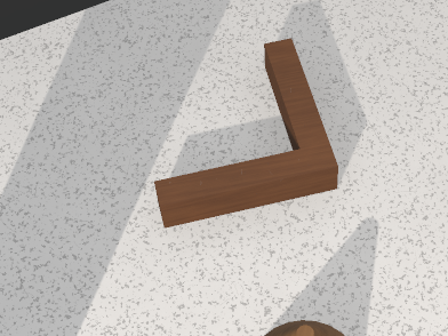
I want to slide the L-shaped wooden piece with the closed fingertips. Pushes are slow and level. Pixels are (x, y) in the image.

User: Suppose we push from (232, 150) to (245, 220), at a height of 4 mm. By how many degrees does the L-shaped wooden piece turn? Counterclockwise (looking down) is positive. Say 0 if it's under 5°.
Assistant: 20

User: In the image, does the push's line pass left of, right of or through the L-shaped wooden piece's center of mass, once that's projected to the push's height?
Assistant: Left of it

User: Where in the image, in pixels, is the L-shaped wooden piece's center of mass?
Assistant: (269, 147)

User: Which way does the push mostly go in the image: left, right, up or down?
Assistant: down
